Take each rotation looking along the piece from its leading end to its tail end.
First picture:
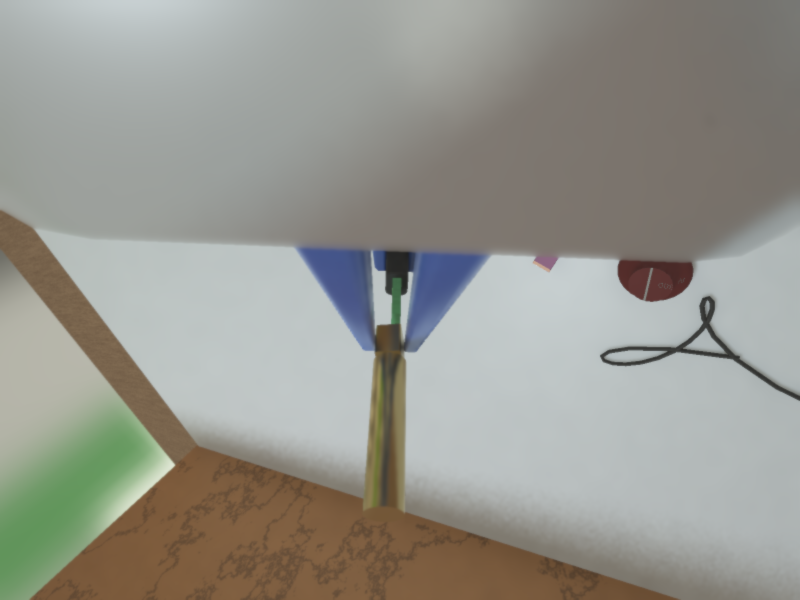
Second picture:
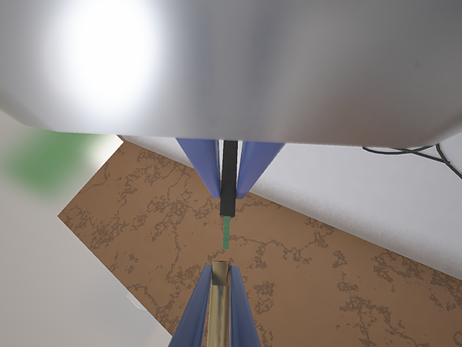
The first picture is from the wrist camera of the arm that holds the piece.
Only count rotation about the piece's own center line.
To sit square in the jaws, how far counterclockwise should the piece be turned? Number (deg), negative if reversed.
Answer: 9
